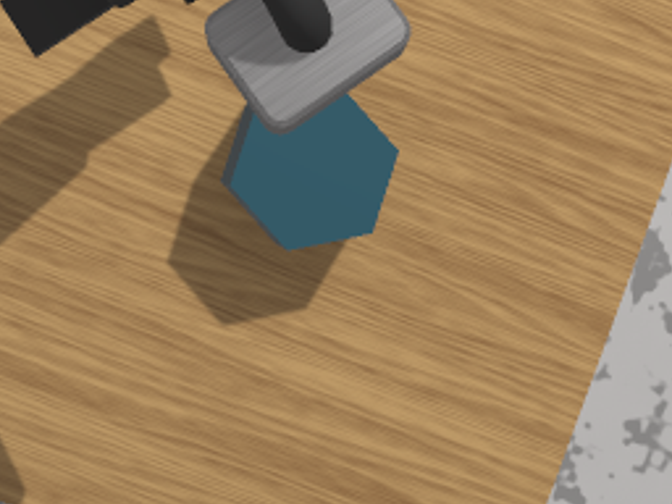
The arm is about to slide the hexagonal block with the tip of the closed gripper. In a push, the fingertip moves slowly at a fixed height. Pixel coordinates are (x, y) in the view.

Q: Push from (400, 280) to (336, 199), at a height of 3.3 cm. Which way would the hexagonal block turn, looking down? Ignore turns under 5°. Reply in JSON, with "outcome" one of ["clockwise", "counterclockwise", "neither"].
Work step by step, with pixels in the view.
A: In the view, it goes mostly up.
The center of mass is at (307, 166). Projected to the push's height, it's at (312, 167).
The push's line passes through the center of mass.
Pushing up, through the center of mass, slides it with almost no turn.
Answer: {"outcome": "neither"}
